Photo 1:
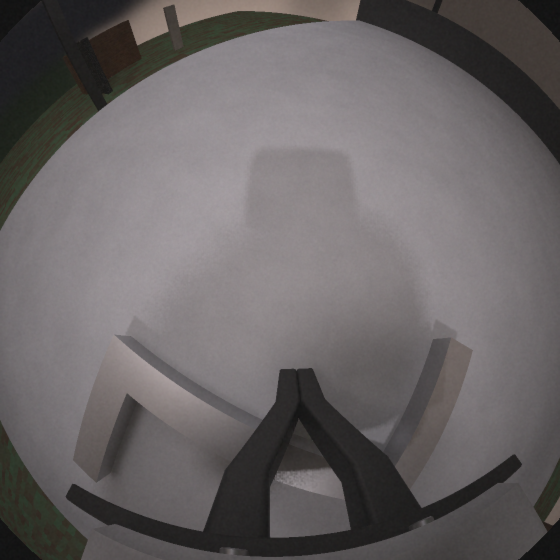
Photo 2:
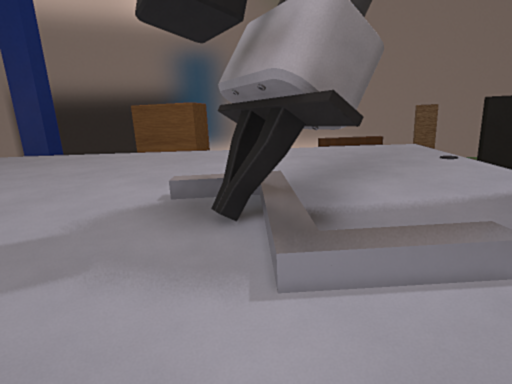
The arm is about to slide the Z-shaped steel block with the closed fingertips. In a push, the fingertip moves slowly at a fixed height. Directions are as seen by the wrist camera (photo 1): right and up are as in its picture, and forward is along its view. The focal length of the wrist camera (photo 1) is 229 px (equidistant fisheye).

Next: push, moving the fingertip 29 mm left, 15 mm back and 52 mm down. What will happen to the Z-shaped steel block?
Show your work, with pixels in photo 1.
The push goes from (295, 380) to (234, 478).
In photo 1, it goes mostly down.
The center of mass is at (259, 445).
The push's line passes through the center of mass.
Pushing down, through the center of mass, slides it with almost no turn.
Answer: It slides along with almost no turn.

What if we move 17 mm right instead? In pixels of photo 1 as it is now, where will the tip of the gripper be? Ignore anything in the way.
(333, 378)
